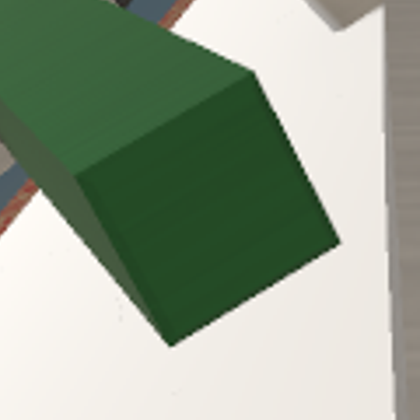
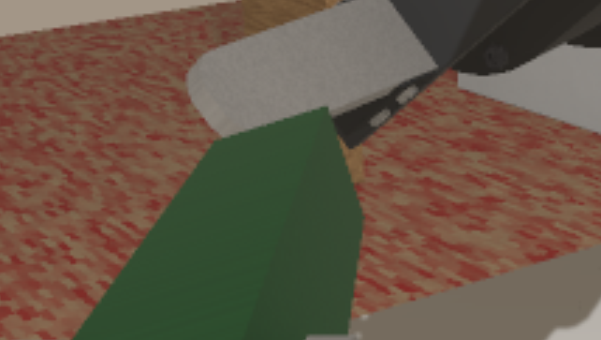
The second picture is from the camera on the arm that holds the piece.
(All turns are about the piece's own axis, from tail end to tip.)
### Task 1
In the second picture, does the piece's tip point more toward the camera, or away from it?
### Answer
Away

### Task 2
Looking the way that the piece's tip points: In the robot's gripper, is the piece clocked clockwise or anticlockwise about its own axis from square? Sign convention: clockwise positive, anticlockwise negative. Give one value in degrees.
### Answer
-15.1

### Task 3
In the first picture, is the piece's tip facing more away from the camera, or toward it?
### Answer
Toward
